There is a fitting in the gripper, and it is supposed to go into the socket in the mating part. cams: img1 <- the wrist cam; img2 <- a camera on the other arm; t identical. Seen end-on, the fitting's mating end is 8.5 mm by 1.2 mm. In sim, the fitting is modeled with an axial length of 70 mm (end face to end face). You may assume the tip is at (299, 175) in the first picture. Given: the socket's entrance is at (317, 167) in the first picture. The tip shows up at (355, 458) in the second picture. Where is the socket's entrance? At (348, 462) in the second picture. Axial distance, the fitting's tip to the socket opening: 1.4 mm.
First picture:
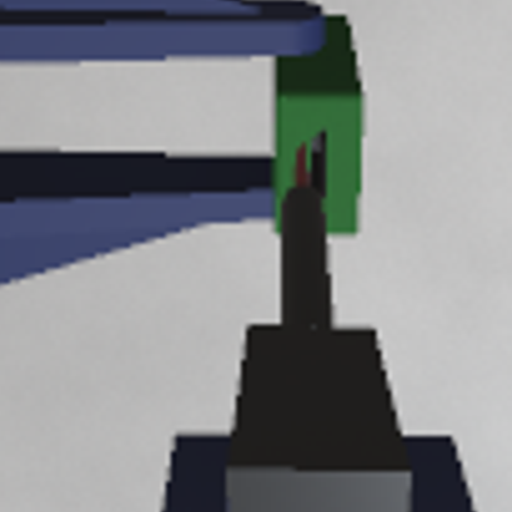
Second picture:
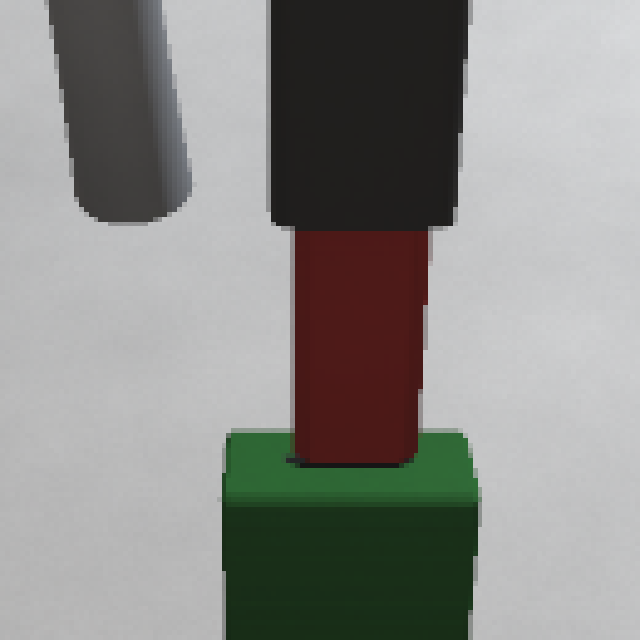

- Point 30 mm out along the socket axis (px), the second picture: (360, 0)
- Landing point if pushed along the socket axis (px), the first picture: (299, 170)
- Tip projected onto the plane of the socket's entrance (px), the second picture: (355, 477)

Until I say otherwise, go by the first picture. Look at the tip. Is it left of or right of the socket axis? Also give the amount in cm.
0.21 cm left

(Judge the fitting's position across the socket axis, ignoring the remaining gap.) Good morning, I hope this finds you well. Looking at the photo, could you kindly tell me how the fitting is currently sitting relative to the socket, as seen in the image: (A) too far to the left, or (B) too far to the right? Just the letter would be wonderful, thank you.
A
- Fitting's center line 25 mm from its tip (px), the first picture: (303, 271)

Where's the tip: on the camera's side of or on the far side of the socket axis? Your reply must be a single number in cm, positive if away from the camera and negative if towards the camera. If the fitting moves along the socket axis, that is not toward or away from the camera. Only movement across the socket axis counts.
+0.02
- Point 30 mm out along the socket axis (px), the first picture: (327, 284)
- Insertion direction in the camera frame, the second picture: [0.00, 0.85, 0.53]
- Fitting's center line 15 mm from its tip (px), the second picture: (361, 243)
